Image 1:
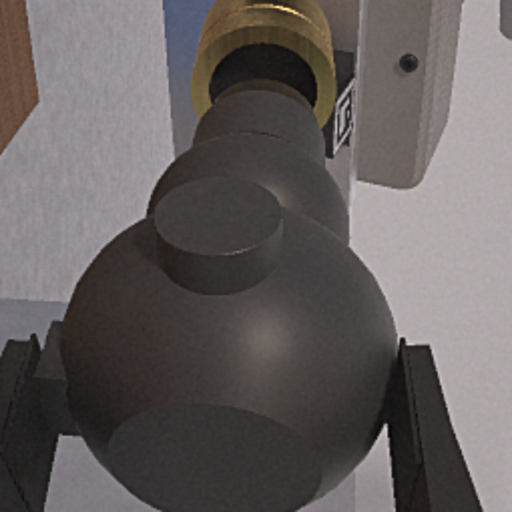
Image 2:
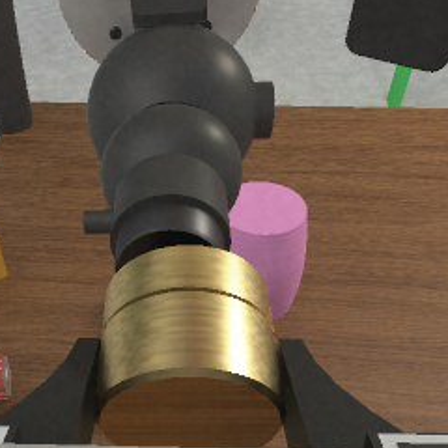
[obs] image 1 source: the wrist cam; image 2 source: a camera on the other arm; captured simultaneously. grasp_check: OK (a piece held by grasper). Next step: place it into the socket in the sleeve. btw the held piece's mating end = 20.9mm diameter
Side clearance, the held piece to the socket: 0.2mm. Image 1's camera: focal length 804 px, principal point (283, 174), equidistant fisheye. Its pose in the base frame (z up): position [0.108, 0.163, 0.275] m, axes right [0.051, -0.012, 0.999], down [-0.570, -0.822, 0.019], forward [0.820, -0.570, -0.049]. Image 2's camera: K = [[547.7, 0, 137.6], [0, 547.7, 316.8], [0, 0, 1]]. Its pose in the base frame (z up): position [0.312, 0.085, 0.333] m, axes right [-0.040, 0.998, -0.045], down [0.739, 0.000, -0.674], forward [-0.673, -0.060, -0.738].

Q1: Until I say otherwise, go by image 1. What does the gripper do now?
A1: Tilt the piece's rear end 3° to the right, pivoting on its leading end. Move the piece 2.9 mm toward the viewer. Then guide it straight in.
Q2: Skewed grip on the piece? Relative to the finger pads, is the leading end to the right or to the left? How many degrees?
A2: Right, 3°
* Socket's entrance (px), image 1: (263, 91)
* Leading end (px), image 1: (262, 125)
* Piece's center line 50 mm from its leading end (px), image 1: (235, 312)
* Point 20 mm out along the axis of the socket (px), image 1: (260, 147)
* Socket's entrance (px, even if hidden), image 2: (186, 304)
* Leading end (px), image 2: (169, 272)
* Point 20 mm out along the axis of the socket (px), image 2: (184, 228)
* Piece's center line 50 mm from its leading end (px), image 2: (171, 135)
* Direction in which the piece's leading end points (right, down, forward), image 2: [-0.05, 0.74, -0.67]
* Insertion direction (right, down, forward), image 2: [-0.04, 0.77, -0.63]
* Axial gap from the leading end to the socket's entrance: 8.0 mm
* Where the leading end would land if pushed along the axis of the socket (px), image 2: (169, 304)
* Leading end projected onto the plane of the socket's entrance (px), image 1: (263, 104)
